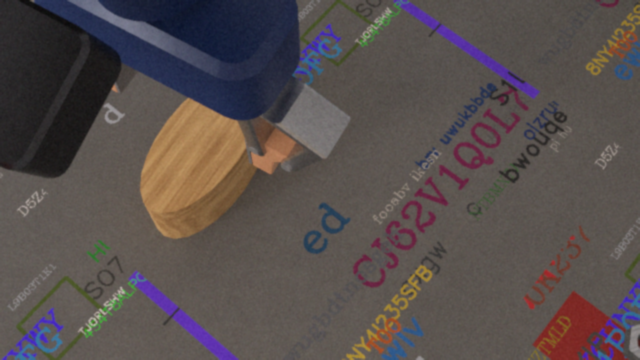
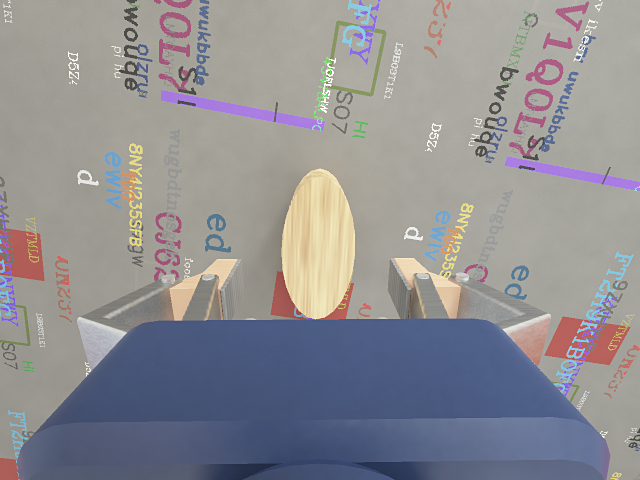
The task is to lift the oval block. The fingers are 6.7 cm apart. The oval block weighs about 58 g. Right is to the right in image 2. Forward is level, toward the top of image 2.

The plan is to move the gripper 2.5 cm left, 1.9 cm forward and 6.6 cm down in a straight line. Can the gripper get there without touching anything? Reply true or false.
false
